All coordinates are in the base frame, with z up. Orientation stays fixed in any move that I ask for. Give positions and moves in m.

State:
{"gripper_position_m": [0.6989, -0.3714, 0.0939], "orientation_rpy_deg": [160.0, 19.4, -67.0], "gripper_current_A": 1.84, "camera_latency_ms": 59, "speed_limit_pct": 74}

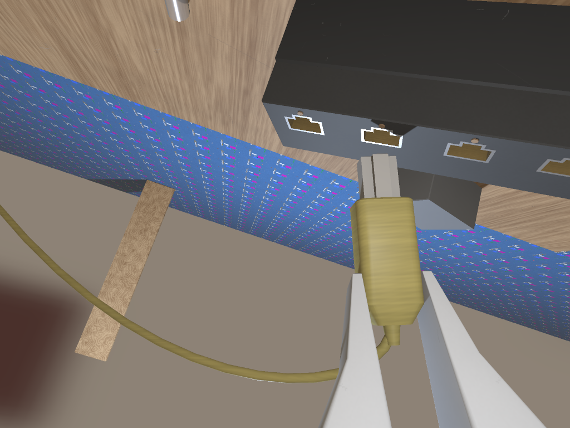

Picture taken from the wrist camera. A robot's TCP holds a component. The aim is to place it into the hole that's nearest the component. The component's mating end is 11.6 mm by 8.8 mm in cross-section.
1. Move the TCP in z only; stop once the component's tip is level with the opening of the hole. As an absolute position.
[0.6989, -0.3714, 0.0860]
